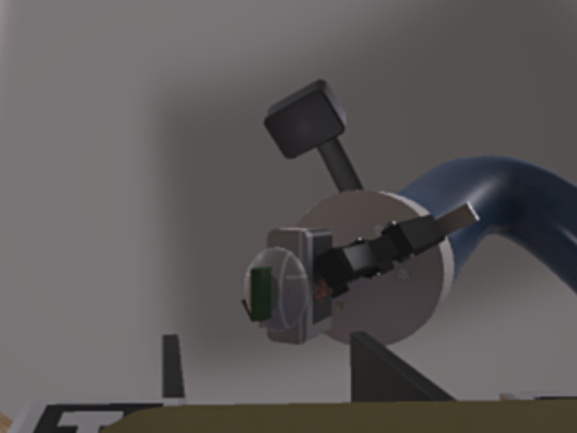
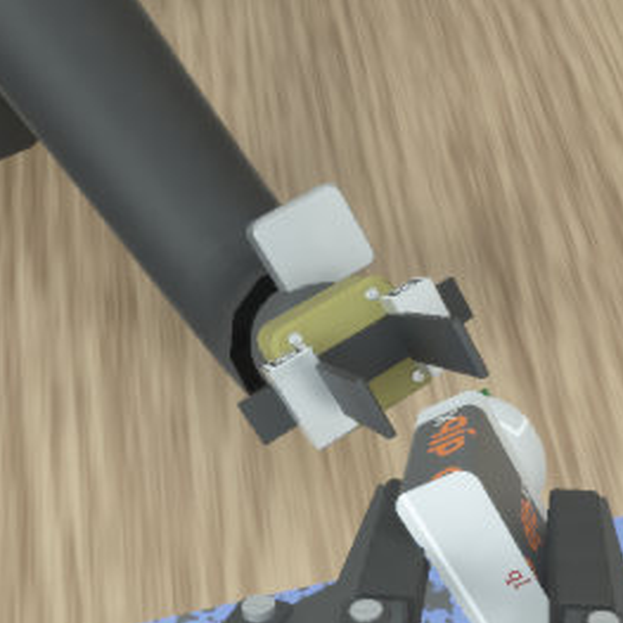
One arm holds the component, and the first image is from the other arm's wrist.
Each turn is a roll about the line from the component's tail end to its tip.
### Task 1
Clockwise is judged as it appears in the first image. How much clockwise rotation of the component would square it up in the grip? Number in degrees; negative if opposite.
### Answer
-29

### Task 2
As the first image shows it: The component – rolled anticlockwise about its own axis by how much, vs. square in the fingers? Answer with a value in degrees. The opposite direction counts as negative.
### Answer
-29

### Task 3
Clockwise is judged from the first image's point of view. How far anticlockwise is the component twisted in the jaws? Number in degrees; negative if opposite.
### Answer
-29

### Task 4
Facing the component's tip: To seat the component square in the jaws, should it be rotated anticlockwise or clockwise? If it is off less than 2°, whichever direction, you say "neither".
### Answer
anticlockwise
